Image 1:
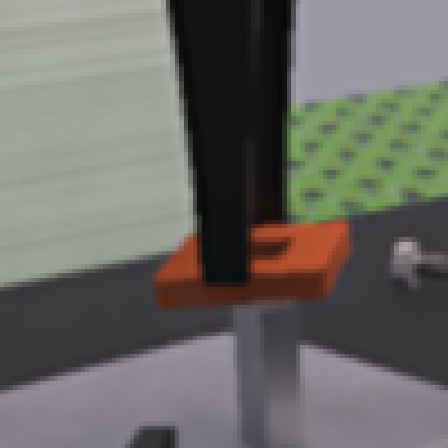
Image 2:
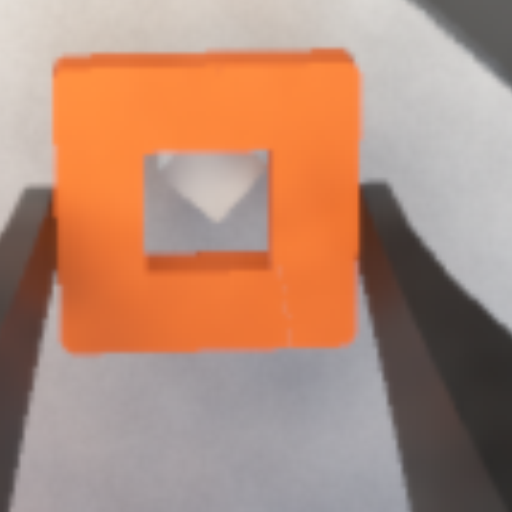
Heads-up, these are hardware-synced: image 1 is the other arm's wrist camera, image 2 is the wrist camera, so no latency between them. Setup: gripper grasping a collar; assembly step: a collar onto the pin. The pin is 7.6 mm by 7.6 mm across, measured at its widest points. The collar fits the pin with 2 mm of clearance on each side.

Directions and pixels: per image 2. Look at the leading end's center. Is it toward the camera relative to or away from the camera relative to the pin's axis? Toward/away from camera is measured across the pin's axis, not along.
away

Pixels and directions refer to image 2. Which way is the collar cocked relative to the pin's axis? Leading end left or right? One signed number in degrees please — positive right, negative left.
-2

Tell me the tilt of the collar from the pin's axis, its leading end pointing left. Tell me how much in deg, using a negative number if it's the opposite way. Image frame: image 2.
2

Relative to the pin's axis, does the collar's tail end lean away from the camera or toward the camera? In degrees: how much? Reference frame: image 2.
away, 4°
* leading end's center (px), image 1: x=257, y=278
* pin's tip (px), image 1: x=264, y=303
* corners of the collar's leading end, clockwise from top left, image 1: x=194, y=259, x=352, y=248, x=326, y=299, x=155, y=310
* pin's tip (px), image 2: x=213, y=169
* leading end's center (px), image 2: x=205, y=194
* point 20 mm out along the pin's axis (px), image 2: x=217, y=236
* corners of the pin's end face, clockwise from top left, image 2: x=209, y=114, x=269, y=165, x=217, y=223, x=157, y=173
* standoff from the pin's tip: 4 mm
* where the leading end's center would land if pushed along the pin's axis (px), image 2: x=204, y=181
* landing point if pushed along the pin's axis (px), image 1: x=258, y=302
